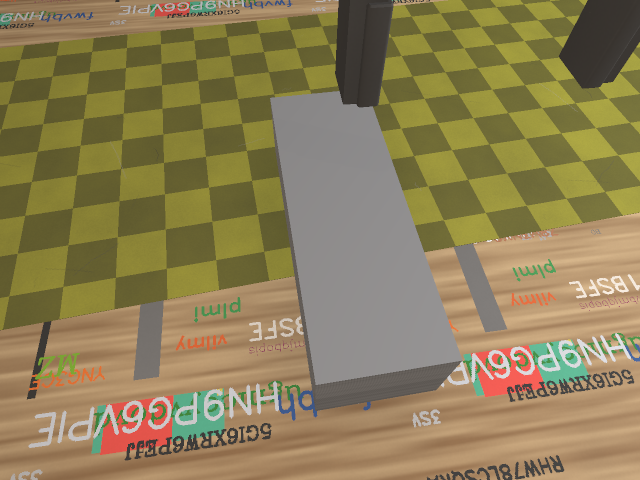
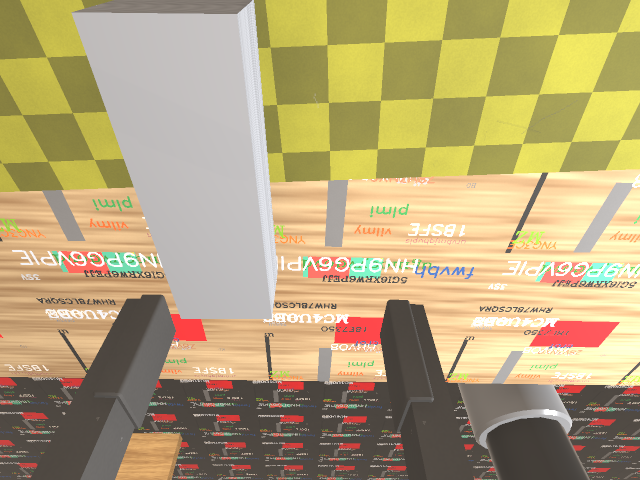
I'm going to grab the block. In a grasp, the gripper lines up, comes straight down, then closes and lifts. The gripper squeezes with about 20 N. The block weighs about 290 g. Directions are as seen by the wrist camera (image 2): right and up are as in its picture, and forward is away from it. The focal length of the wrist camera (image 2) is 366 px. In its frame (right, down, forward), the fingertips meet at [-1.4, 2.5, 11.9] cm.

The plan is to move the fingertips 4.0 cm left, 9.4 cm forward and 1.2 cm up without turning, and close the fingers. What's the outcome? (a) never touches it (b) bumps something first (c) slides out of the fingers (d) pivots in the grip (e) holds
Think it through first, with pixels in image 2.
Open fingertips: [168, 259] and [287, 262]
Their height above the table: 1.8 cm
Way in: clear.
The fingers overlap it by 2.2 cm from their tips.
Width at the pads: 5.2 cm
Once gripped, the pads press on it head-on.
Weight: about 290 g
Center of mass: [210, 187], 5.1 cm horizontally from the middle of where it's gripped
The pads can hold that.
Answer: e
